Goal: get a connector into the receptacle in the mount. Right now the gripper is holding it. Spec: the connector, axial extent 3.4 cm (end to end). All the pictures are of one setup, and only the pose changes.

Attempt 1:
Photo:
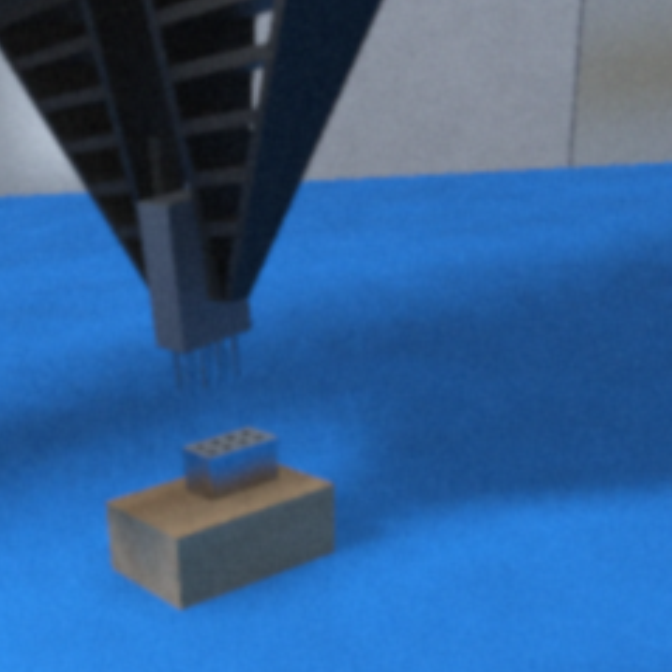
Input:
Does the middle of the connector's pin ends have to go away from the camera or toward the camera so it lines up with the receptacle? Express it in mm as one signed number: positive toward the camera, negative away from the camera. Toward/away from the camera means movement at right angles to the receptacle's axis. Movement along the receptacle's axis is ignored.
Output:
2.2
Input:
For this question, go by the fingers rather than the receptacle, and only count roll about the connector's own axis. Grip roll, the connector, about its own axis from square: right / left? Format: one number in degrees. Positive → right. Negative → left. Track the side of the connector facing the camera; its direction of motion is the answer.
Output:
-0.3
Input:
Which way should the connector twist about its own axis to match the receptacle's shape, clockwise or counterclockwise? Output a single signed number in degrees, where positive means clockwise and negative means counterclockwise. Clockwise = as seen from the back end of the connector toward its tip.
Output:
1.6
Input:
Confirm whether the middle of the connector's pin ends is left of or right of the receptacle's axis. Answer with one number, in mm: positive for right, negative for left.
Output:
-3.2

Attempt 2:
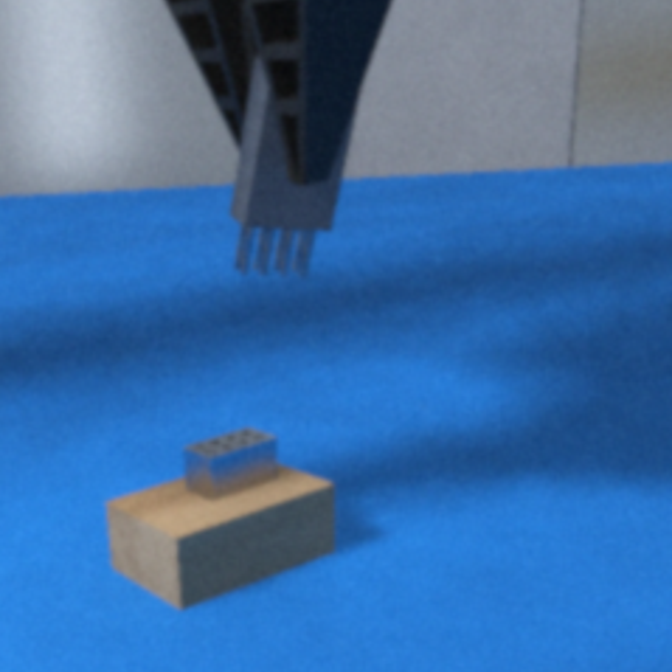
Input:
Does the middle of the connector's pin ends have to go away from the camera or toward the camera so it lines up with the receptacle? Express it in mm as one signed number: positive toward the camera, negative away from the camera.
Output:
2.1
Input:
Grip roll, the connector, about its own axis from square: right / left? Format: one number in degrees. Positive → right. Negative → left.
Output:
-2.9
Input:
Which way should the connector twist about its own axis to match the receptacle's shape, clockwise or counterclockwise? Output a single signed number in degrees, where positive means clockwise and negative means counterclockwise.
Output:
-20.8
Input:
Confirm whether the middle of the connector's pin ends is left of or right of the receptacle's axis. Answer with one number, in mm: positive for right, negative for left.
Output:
8.0

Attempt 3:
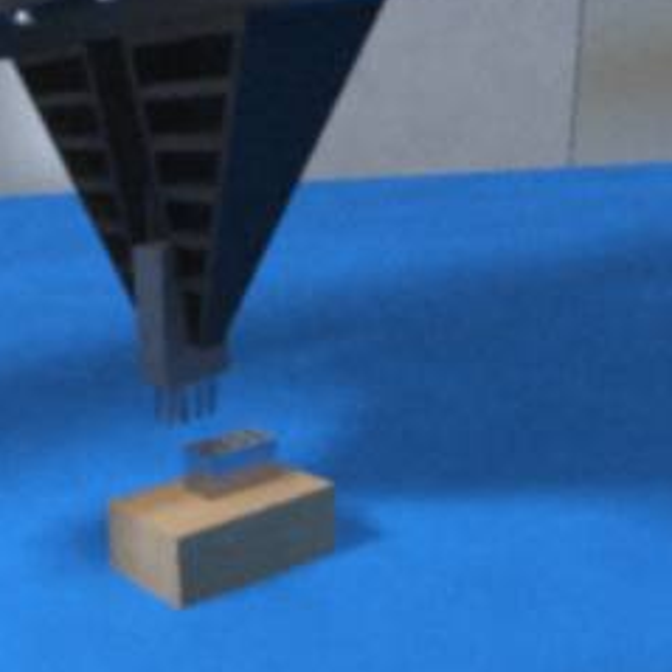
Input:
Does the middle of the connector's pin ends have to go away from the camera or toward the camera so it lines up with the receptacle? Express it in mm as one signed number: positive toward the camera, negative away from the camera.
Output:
12.2
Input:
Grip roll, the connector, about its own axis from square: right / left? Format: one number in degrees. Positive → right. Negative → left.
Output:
8.9
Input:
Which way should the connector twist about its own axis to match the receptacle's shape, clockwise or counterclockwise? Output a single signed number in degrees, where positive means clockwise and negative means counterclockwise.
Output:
2.8
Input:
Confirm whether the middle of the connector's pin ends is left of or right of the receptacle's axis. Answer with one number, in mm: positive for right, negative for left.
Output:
-7.9

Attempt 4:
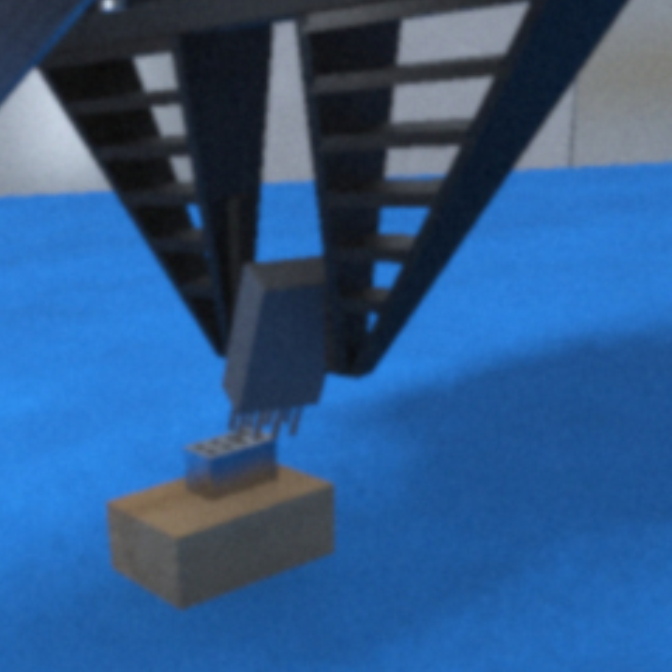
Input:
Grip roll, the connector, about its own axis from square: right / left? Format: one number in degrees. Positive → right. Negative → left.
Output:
-29.6
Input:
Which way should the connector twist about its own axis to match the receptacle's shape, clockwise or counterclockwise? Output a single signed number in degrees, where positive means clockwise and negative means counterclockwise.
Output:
-17.1
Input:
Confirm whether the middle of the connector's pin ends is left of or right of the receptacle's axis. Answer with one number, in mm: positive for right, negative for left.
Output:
5.6

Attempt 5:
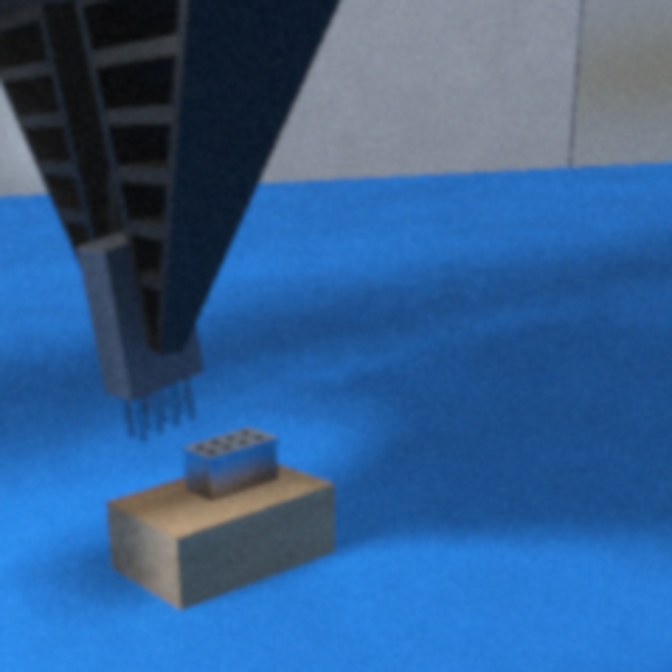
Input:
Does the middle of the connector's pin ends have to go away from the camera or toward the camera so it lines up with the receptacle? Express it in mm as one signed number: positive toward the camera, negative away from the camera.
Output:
-9.0
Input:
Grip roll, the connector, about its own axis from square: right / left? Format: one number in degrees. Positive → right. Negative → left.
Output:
10.5
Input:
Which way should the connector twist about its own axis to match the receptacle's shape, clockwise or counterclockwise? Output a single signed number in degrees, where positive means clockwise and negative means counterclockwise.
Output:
1.4
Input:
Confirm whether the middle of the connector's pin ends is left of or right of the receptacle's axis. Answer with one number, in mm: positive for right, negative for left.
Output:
-11.7

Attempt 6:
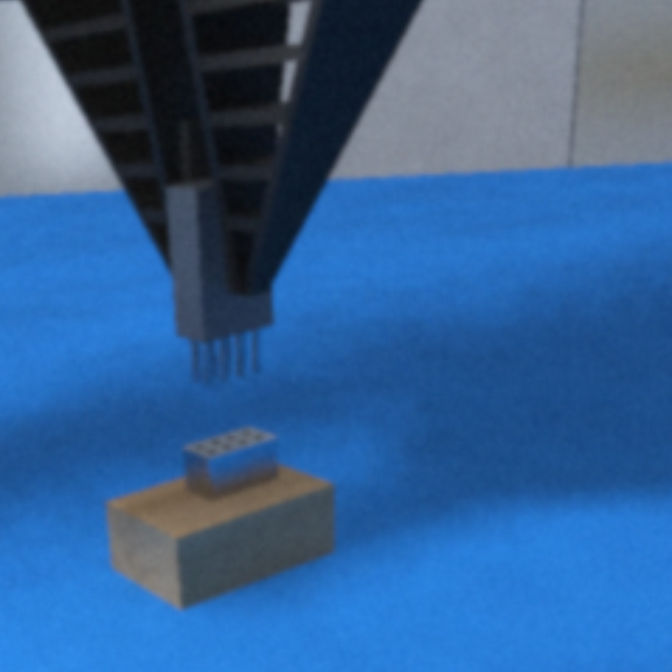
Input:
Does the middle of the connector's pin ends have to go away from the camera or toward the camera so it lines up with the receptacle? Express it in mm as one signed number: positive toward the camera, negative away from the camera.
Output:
0.0
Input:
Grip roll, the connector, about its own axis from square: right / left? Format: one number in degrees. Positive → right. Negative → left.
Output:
0.0
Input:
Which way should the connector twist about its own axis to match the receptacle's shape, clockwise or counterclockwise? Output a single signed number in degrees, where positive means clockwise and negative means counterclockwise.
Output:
0.0
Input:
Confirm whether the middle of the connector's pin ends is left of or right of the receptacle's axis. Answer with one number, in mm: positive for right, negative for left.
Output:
0.0

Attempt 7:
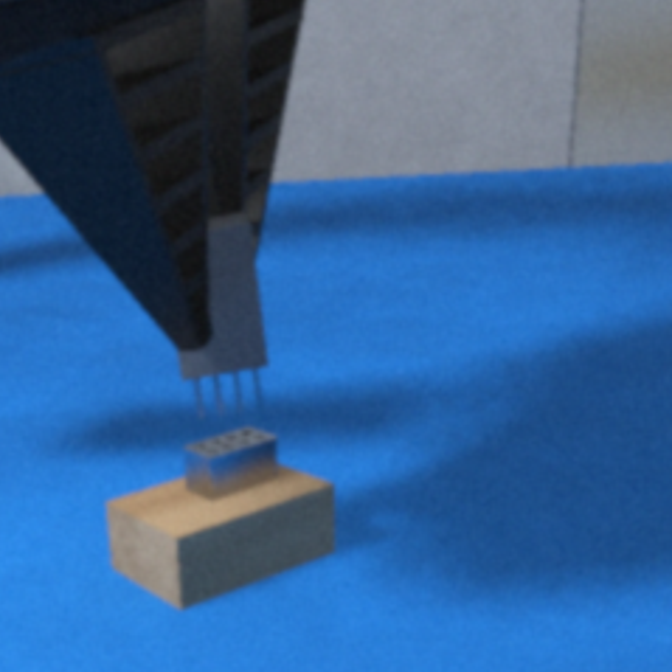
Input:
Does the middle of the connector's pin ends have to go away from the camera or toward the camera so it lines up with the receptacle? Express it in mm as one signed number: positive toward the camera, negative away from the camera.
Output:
2.1
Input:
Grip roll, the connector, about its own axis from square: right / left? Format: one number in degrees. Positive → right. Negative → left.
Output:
23.6
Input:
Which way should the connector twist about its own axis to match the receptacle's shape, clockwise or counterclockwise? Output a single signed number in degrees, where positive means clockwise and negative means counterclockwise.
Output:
-36.5
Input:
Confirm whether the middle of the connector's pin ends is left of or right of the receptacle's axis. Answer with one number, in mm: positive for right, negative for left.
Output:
0.4

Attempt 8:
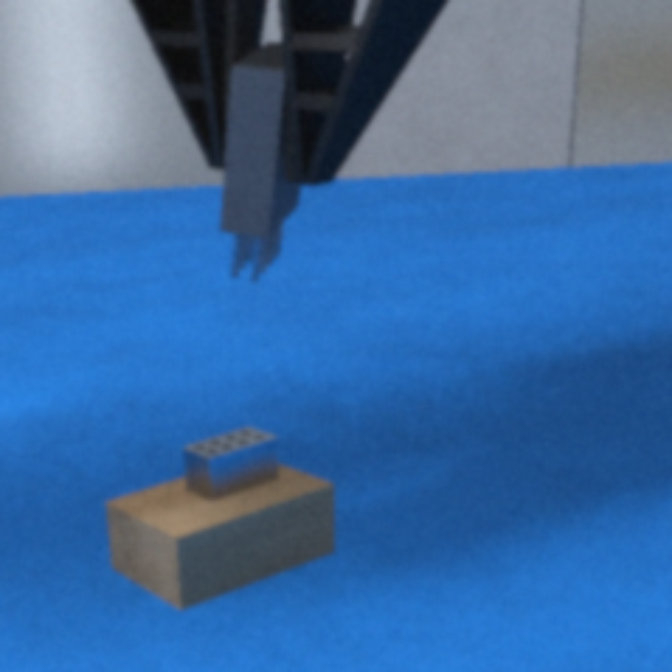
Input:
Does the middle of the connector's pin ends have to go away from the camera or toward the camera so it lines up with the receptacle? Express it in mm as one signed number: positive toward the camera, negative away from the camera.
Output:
-1.0
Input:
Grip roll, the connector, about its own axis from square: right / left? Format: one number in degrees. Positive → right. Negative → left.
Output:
30.6
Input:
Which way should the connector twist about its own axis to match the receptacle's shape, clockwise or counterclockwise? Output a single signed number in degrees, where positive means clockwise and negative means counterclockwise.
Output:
30.8
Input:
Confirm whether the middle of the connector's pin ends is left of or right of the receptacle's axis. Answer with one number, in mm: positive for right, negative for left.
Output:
5.6
